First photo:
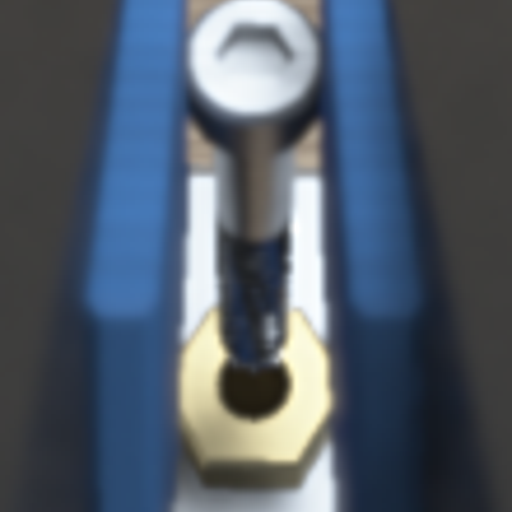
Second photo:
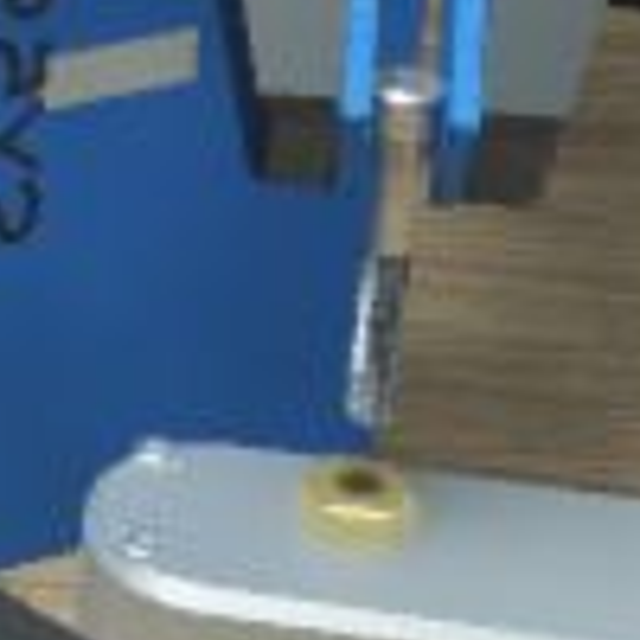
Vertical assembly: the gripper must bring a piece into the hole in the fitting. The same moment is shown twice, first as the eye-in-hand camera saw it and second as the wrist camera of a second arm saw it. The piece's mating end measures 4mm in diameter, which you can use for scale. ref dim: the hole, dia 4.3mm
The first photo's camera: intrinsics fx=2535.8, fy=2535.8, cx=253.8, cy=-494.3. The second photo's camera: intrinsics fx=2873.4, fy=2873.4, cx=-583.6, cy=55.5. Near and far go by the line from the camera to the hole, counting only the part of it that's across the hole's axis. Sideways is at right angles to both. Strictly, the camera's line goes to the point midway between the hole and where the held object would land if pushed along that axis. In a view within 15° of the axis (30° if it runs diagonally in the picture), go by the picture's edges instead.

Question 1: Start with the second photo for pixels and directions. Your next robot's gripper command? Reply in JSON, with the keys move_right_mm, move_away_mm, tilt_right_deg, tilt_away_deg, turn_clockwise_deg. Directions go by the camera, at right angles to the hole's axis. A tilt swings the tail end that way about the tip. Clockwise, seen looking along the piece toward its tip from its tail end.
{"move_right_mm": 0.0, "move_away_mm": 0.1, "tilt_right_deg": 0, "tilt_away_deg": 0, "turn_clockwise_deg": 0}
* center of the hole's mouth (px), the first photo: (254, 383)
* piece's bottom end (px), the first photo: (254, 334)
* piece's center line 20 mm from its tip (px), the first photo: (254, 173)
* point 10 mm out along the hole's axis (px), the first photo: (254, 314)
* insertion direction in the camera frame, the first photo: [0.00, 0.63, 0.78]
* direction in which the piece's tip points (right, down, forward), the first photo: [0.00, 0.63, 0.78]
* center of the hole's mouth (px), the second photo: (359, 483)
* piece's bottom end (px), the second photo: (368, 415)
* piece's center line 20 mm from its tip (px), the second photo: (392, 212)
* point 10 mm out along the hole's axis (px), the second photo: (371, 386)
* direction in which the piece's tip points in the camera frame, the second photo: [0.04, 0.91, 0.42]
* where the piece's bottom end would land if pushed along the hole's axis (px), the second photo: (359, 483)
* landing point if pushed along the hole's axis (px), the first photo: (254, 382)
